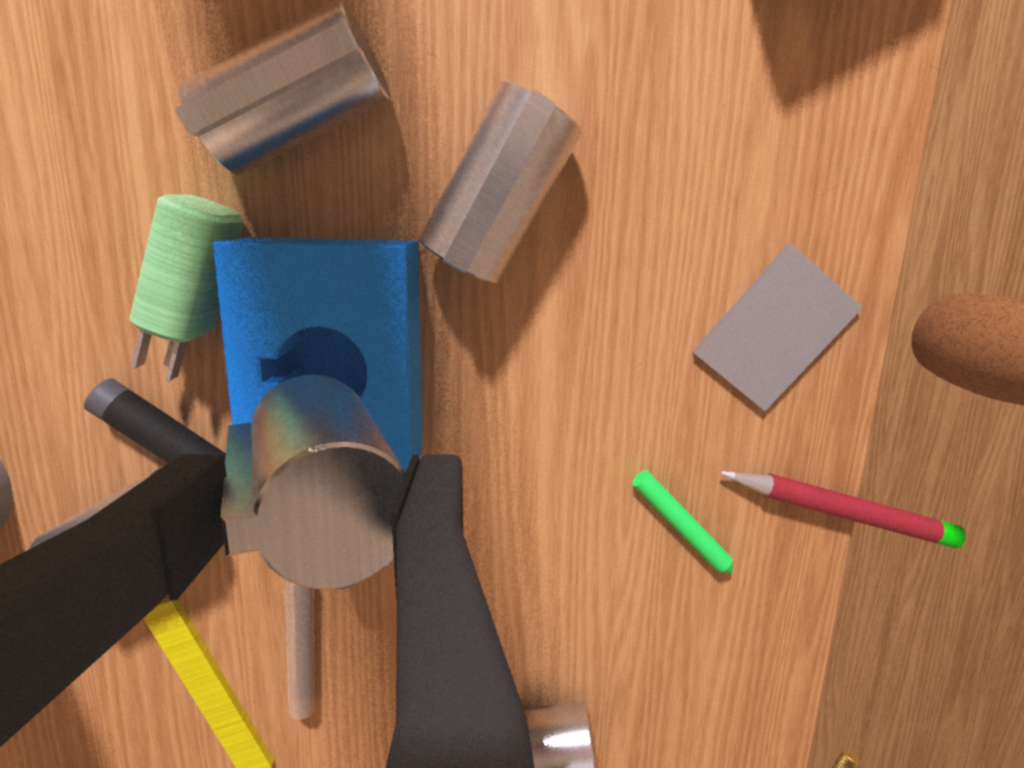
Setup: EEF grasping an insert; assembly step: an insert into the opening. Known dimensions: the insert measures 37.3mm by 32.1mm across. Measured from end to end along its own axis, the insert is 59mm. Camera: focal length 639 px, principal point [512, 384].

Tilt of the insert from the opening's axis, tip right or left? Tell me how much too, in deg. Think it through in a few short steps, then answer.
Tip at [311, 429]
50 mm back along its center line: [332, 500]
If it were straight, that would be at [239, 511]
The difference has a component of 87.9 px right
At about 4.72 px/mm, that's 87.9 / 4.72 = 18.6 mm
Its tail end leans asin(18.6 / 50) = 22° that way, so its tip points left
=> Left, 22°
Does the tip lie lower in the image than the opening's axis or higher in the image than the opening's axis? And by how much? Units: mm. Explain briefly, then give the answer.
Tip at [311, 429], opening at [320, 372]
Gap along the axis ≈ 46.3 mm
Pushed straight in, it lands at [350, 384]
Its miss has a component of 11.7 px down in the image
Scale that way ≈ 2.74 px/mm
Offset = 11.7 / 2.74 = 4.3 mm
=> Lower, 4.3 mm
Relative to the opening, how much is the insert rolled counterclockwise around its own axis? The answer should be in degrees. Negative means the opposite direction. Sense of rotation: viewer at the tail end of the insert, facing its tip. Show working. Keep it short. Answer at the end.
Across its tip, its midline runs from [243, 437] to [374, 421]
Matched to the opening, that would run from [243, 435] to [374, 422]
So it's rolled about 1° counterclockwise
=> +1
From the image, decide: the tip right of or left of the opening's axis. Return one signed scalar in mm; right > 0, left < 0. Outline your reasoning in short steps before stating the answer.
Tip at [311, 429], opening at [320, 372]
Gap along the axis ≈ 46.3 mm
Pushed straight in, it lands at [350, 384]
Its miss has a component of 29.1 px right
Scale that way ≈ 2.83 px/mm
Offset = 29.1 / 2.83 = 10.3 mm
=> +10.3
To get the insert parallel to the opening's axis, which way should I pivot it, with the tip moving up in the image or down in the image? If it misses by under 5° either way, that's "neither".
neither
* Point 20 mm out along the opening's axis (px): [302, 388]
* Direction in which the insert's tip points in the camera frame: [-0.37, -0.24, 0.90]
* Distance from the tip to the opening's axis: 11.1 mm
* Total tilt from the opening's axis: 22°
